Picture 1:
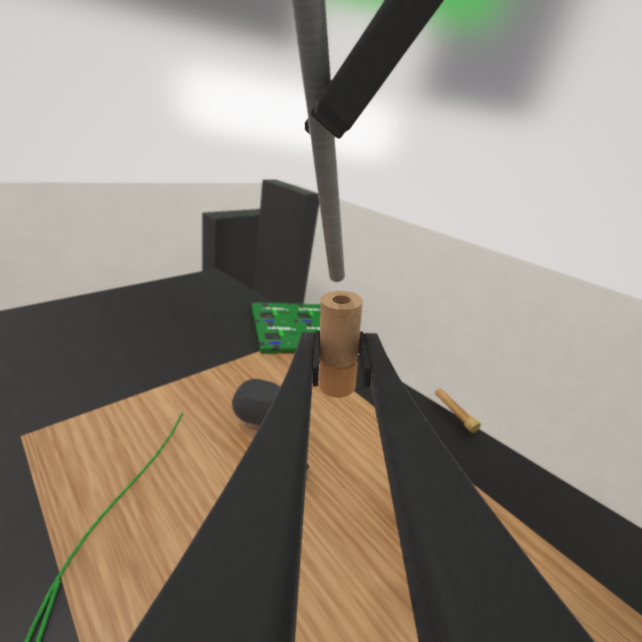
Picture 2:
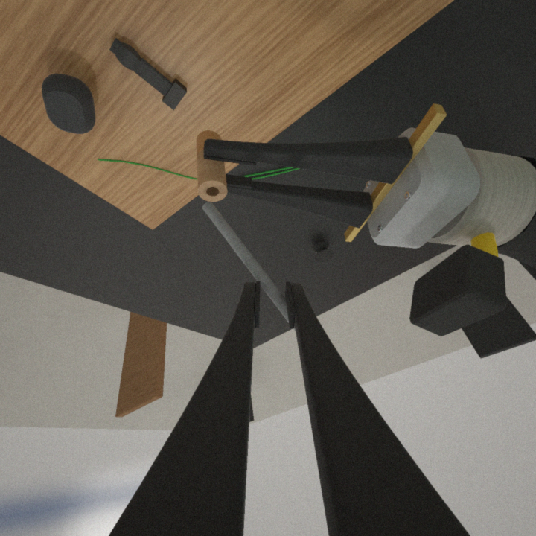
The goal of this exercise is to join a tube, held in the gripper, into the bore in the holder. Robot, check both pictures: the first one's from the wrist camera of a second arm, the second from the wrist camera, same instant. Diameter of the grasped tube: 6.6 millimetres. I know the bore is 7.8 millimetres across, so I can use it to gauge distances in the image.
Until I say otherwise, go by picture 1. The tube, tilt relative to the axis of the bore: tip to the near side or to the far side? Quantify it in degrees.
31° to the far side

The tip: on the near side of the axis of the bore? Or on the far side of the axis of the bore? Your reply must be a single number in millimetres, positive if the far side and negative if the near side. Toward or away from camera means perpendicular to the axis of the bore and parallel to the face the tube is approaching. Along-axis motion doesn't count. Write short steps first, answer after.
Picture 1: tip at (337, 275), bore at (341, 299)
Picture 2: tip at (207, 205), bore at (212, 191)
Let g be the gap along the axis, d the offset away from picture 1's camera, and s the offset to the right in picture 1
s ≈ -2.3 mm
In picture 1 it looks 9.9 mm out along the axis: 0.89 g + 0.45 d = 9.9
In picture 2 it looks -3.9 mm across the axis (right is positive): -0.99 d + 0.12 s = -3.9
Solving: g = 9.3 mm, d = 3.7 mm
=> 3.7

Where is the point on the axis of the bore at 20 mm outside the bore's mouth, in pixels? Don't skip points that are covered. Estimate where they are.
(343, 254)

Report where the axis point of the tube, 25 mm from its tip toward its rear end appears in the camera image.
(332, 233)

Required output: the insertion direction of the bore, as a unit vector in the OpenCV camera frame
[-0.02, 0.86, 0.50]

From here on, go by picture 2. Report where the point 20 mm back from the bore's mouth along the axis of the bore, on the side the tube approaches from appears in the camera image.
(214, 217)

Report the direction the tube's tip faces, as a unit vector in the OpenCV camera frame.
[-0.60, -0.77, 0.20]

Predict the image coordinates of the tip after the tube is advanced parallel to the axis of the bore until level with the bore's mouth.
(206, 194)

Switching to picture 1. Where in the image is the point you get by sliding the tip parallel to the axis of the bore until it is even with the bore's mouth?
(336, 295)
